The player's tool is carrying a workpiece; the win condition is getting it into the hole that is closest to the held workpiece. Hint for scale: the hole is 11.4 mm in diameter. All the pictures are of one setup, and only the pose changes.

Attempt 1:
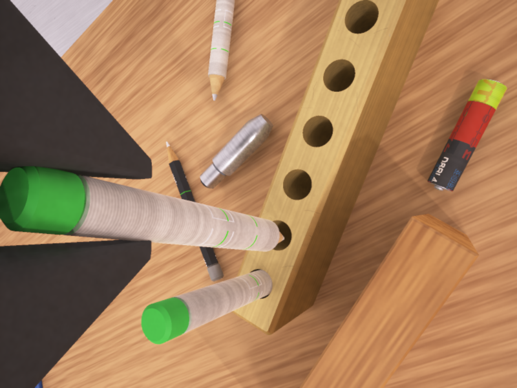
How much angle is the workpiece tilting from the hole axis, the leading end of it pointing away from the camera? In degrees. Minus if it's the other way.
-0.8
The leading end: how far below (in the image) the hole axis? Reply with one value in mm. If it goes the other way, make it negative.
1.3
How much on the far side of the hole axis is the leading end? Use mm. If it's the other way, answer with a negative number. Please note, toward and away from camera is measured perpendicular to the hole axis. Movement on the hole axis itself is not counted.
-6.1
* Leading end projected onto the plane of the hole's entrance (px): (293, 236)

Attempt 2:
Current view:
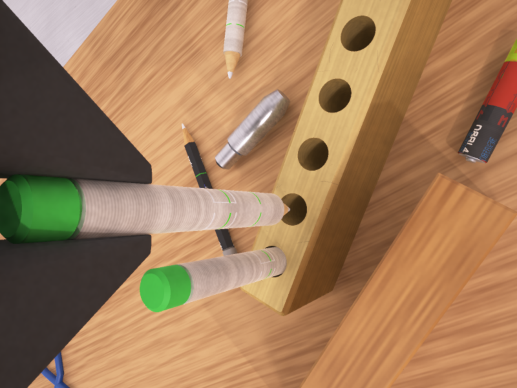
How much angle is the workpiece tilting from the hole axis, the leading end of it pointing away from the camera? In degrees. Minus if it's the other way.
0.0
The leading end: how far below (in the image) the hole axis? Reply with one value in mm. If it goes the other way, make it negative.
0.0
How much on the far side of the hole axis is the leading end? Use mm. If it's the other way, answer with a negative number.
0.0
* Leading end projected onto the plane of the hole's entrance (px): (292, 209)

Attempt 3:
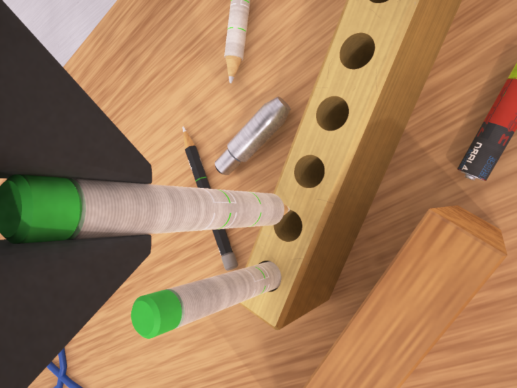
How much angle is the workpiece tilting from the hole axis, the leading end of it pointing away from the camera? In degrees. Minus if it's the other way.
1.0
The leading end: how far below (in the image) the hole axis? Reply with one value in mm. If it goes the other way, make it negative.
-5.7
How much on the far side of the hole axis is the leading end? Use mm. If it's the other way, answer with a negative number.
-2.0
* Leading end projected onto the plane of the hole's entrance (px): (291, 209)

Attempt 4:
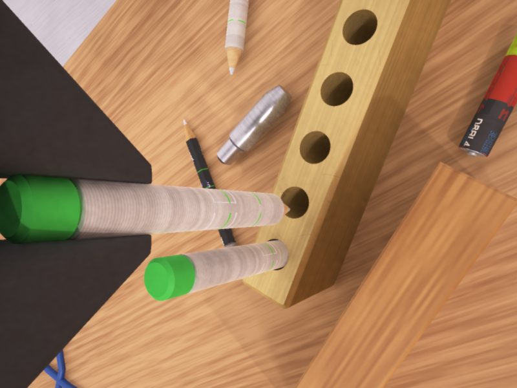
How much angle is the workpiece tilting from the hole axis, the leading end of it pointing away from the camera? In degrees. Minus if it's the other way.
0.0
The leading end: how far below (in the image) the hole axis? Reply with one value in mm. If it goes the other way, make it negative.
2.4
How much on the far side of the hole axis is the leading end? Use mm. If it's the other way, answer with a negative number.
0.2
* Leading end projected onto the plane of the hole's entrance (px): (293, 209)

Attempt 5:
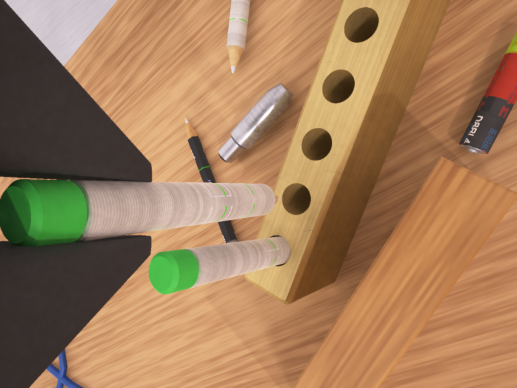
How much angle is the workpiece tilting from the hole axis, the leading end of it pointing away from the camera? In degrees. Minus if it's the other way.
3.9
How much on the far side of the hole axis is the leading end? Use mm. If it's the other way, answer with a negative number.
4.5
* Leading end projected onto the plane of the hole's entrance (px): (284, 198)
